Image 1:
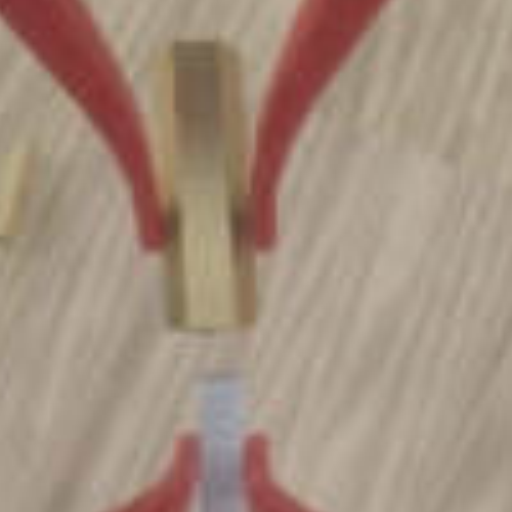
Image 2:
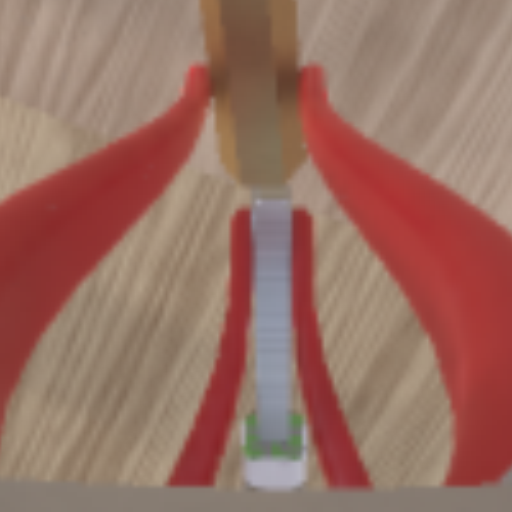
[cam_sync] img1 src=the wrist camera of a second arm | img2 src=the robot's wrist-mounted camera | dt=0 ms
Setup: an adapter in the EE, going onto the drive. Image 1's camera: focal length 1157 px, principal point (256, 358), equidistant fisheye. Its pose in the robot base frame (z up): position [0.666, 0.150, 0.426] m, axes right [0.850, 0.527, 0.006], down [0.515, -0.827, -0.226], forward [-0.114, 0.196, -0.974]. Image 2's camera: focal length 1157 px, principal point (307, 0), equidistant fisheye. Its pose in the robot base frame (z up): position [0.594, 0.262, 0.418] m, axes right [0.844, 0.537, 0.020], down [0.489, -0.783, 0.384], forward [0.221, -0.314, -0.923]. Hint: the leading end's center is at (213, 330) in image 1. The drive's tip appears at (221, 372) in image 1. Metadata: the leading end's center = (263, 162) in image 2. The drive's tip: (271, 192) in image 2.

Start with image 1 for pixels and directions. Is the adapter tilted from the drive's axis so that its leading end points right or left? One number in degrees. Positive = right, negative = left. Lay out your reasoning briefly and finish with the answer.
Leading end at (213, 330)
30 mm back along its center line: (201, 128)
If it were straight, that would be at (214, 128)
The difference has a component of 13.0 px left
At about 6.74 px/mm, that's 13.0 / 6.74 = 1.9 mm
Its back end leans asin(1.9 / 30) = 4° that way, so its leading end points right
Answer: +4
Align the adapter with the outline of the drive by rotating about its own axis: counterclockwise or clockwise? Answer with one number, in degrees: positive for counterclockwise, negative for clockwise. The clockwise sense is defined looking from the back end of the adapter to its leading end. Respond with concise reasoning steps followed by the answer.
Across its leading end, its midline runs from (170, 332) to (256, 327)
Matched to the drive, that would run from (170, 332) to (256, 327)
So it's rolled about 0°
Answer: 0
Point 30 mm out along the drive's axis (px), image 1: (222, 168)
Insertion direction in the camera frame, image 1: [0.00, 1.00, -0.04]
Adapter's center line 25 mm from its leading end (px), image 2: (250, 30)
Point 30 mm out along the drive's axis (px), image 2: (270, 38)
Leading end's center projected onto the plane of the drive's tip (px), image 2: (263, 191)
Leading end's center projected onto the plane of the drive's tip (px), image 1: (213, 372)
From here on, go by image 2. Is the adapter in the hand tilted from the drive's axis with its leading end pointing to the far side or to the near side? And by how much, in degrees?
0 degrees
